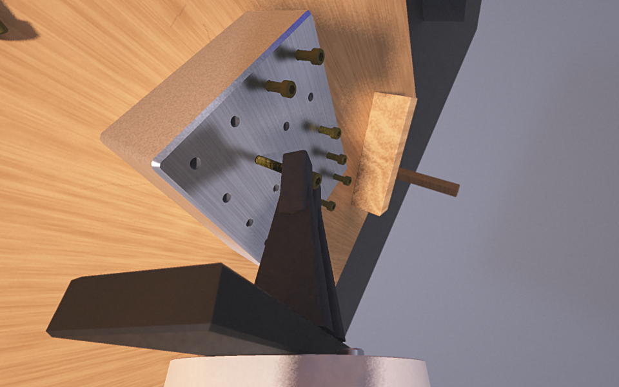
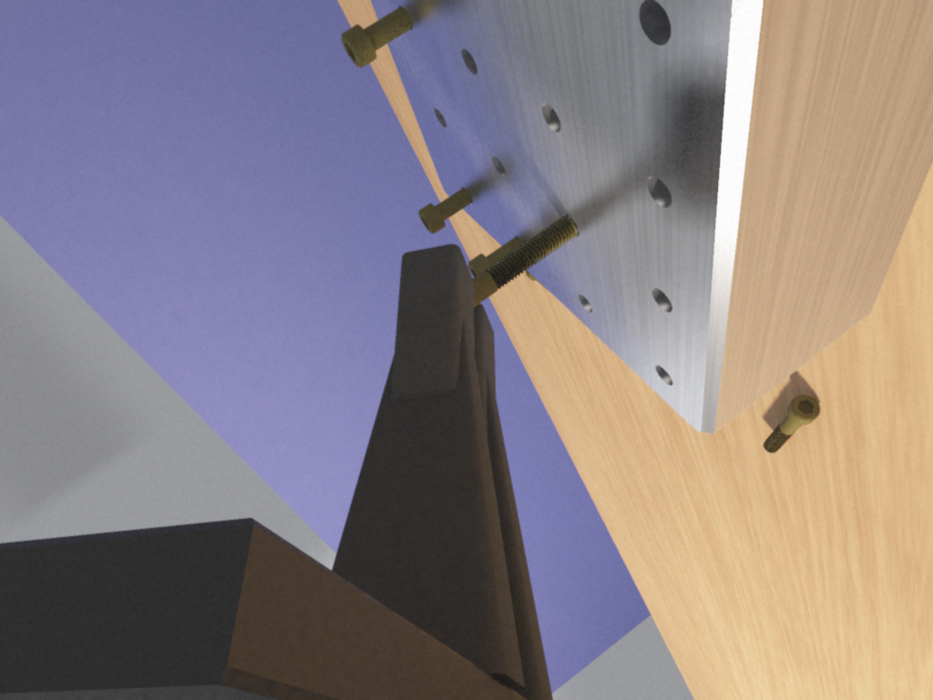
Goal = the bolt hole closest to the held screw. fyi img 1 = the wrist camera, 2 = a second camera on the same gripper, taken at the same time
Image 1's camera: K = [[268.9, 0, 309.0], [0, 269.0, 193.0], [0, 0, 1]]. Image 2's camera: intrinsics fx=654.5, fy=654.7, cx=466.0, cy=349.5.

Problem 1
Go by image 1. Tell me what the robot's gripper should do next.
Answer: It's lined up and straight, so slide it straight in.
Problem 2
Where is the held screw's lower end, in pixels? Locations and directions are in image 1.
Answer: (259, 159)
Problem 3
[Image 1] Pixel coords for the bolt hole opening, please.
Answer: (258, 159)
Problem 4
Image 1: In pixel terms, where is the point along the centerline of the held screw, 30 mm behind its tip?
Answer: (316, 181)
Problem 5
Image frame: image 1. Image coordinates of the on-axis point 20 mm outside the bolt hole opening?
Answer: (295, 173)
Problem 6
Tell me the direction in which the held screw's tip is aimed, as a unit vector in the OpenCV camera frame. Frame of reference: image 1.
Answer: [-0.81, -0.33, 0.49]
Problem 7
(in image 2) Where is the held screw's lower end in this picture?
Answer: (570, 225)
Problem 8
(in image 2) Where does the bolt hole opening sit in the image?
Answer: (571, 225)
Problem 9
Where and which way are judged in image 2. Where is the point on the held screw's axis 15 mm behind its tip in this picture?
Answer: (495, 277)
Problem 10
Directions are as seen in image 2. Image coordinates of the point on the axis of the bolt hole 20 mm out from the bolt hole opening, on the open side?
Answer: (470, 294)
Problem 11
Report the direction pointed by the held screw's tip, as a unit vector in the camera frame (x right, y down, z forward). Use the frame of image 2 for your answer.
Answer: [0.81, -0.57, 0.13]
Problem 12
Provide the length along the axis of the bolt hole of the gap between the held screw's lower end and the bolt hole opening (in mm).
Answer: 0.2 mm
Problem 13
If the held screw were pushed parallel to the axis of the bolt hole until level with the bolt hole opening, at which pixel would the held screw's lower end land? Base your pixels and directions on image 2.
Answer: (571, 225)
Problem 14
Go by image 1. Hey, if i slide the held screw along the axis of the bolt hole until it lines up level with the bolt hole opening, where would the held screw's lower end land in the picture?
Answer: (258, 159)
